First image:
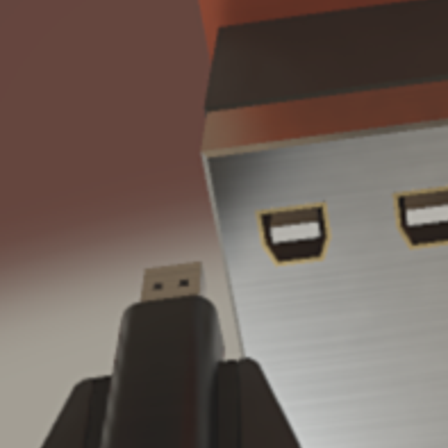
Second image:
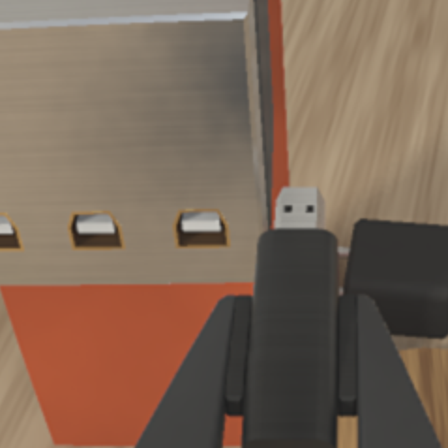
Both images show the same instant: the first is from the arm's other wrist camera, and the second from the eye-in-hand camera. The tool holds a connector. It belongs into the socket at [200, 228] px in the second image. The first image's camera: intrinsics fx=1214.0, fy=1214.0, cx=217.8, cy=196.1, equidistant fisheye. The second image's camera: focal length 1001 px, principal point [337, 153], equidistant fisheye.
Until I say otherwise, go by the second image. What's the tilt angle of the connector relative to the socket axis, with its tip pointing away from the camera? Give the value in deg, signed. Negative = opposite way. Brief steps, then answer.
If it were straight, the connector would be seen about 41° from end-on
It's seen about 41° from end-on
Its back end leans 41 - 41 = 0°
=> 0
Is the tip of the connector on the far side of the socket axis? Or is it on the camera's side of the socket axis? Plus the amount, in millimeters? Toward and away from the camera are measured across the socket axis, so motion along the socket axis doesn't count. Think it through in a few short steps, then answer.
The second image: tip at [300, 202], socket at [200, 228]
The first image: tip at [178, 286], socket at [295, 235]
Let g be the gap along the axis, d the offset away from the second image's camera, and s the offset to the right in the second image
s ≈ 16.6 mm
In the second image it looks -6.0 mm out along the axis: 0.68 g + 0.73 d - 0.05 s = -6.0
In the first image it looks 7.2 mm out along the axis: 0.48 g - 0.88 d + 0.04 s = 7.2
Solving: g = 0.2 mm, d = -7.3 mm
=> 7.3 mm to the camera's side
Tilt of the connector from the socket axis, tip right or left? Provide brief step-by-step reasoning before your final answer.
Tip at [300, 202]
30 mm back along its center line: [294, 340]
If it were straight, that would be at [302, 339]
The difference has a component of 7.4 px left
At about 6.94 px/mm, that's 7.4 / 6.94 = 1.1 mm
Its back end leans asin(1.1 / 30) = 2° that way, so its tip points right
=> Right
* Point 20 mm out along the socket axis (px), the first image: [295, 314]
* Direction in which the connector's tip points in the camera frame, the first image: [0.02, -0.44, 0.90]
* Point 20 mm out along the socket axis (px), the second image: [192, 315]
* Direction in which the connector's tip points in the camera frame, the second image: [0.00, -0.62, 0.78]
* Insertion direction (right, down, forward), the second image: [-0.03, -0.62, 0.79]
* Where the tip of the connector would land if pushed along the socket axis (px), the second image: [300, 201]
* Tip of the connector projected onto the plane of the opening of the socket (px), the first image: [178, 285]
